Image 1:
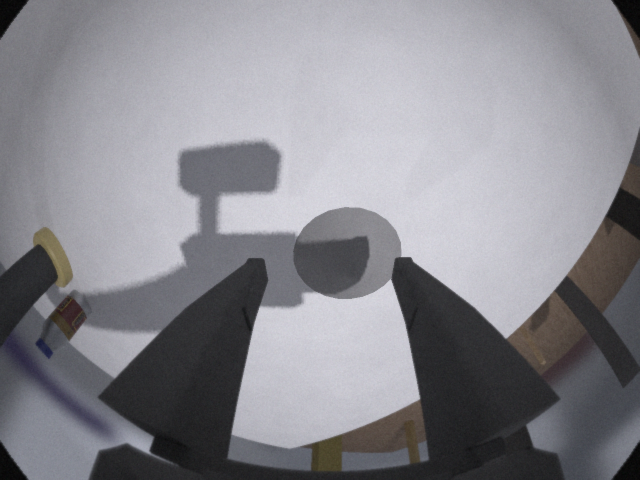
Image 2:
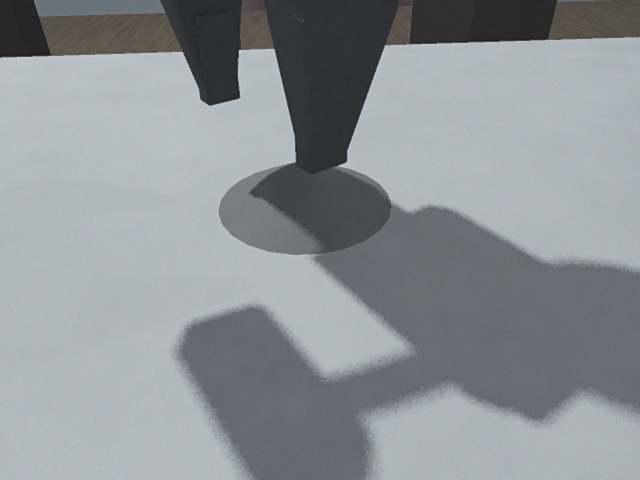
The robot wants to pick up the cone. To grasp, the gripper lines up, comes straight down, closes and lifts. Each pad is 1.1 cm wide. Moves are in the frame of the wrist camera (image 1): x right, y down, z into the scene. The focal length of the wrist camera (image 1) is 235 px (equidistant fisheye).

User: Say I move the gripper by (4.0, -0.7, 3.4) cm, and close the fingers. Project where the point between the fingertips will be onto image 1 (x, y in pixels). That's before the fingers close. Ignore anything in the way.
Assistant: (390, 251)

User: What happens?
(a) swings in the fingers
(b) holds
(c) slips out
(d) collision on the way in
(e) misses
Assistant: d
